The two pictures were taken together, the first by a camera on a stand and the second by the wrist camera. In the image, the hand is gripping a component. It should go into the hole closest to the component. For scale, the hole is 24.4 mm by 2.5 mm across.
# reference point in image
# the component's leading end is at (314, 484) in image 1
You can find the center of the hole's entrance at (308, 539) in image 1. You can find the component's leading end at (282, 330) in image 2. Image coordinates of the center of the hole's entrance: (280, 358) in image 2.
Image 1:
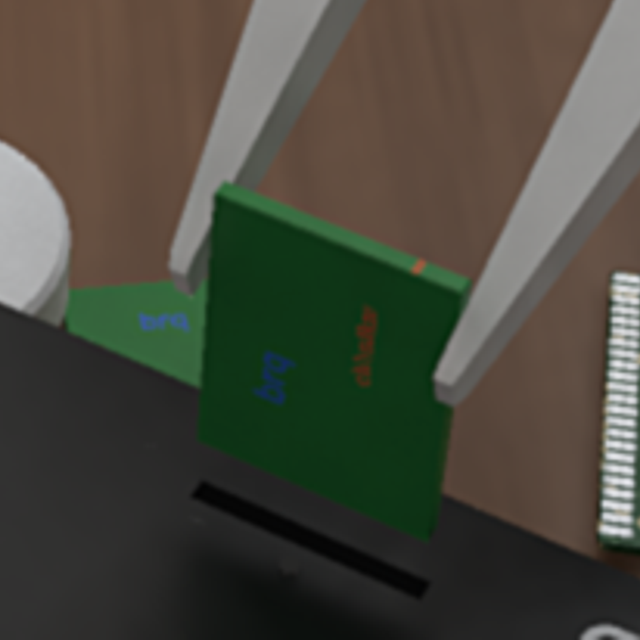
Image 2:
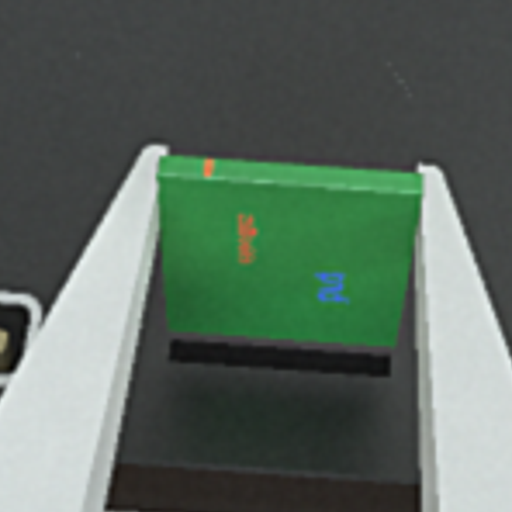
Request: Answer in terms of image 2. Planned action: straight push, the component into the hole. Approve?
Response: Yes. It's lined up and straight, so push it straight in.
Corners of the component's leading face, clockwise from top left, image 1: (206, 427), (436, 528), (427, 544), (196, 442)
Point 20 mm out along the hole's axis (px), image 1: (323, 392)
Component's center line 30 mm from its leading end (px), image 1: (339, 251)
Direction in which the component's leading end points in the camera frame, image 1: [-0.04, 0.80, 0.60]
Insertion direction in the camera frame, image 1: [-0.04, 0.80, 0.60]
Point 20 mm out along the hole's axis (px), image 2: (285, 273)
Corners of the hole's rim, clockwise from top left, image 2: (170, 339), (391, 355), (390, 377), (167, 361)
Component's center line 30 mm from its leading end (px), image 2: (290, 184)
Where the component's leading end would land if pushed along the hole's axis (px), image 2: (280, 359)
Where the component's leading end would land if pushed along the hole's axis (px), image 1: (309, 537)
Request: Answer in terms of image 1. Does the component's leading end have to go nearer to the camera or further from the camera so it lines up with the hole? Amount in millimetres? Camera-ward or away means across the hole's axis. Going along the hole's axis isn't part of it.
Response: Nearer, 0.2 mm
